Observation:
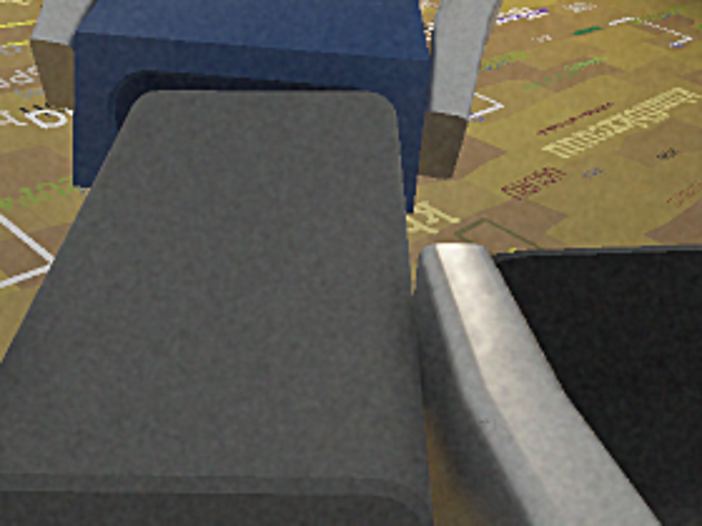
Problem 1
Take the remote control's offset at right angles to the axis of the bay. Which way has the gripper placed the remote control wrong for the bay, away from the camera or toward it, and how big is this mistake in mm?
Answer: Toward the camera, 3.8 mm.
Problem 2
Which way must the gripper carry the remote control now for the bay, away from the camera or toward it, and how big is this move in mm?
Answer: Away from the camera, 3.8 mm.
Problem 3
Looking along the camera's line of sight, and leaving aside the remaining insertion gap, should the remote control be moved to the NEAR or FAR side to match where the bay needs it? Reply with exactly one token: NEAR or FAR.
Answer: FAR
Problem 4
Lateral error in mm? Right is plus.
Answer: 2.7 mm
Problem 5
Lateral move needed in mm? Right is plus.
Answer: -2.7 mm
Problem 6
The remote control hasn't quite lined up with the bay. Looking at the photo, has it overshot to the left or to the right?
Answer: It has overshot to the right.
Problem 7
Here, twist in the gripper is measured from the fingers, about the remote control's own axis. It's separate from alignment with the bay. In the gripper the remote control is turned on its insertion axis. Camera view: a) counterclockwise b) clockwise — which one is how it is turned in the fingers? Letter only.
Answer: a
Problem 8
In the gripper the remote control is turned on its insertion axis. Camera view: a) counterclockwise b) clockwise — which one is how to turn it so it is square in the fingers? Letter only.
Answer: b
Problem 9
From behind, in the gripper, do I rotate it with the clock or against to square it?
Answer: with
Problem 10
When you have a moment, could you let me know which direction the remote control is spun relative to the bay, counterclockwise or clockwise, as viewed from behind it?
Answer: Counterclockwise
